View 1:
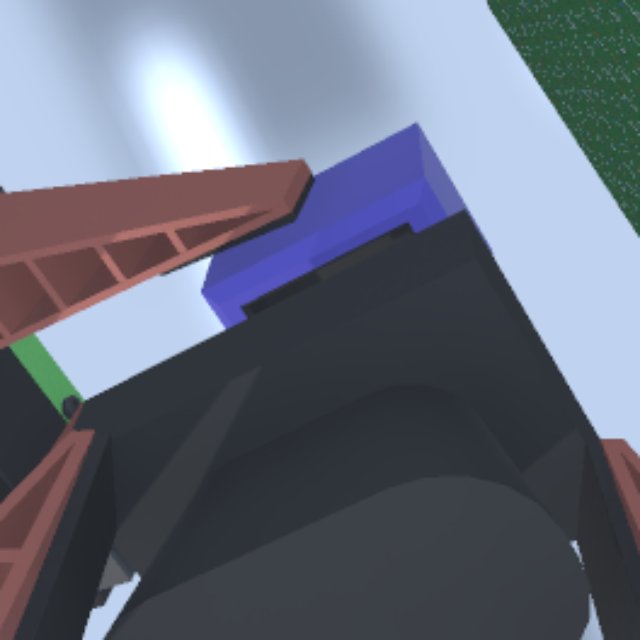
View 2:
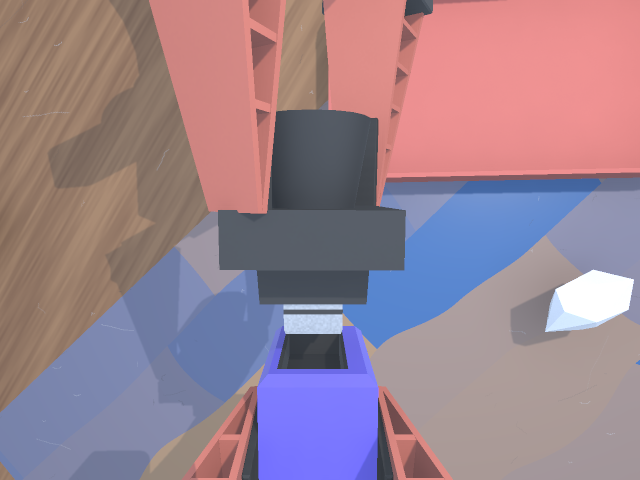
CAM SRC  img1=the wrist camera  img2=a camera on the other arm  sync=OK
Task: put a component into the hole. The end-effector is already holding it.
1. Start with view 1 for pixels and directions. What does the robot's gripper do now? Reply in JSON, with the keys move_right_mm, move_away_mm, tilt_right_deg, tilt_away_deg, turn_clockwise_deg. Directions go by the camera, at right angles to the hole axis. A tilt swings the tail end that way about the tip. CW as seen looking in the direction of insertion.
{"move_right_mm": 0.1, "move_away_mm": -0.2, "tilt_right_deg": 0, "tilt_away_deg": 0, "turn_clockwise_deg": 0}
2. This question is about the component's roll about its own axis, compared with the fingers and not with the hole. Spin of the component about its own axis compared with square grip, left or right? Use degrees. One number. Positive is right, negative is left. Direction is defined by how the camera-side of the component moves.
-30
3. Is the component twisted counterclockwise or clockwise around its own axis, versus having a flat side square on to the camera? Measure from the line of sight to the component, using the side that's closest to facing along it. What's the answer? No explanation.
counterclockwise
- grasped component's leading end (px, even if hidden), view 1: [348, 340]
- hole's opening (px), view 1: [350, 309]
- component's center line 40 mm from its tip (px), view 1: [340, 563]
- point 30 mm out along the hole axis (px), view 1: [346, 443]
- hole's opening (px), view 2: [313, 346]
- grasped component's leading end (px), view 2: [313, 318]
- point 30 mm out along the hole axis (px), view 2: [313, 236]
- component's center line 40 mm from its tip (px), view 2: [313, 167]
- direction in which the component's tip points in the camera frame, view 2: [0.00, 0.99, 0.11]
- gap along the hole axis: 7.9 mm
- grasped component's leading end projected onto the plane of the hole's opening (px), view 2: [314, 346]
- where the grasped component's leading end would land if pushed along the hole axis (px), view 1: [350, 310]
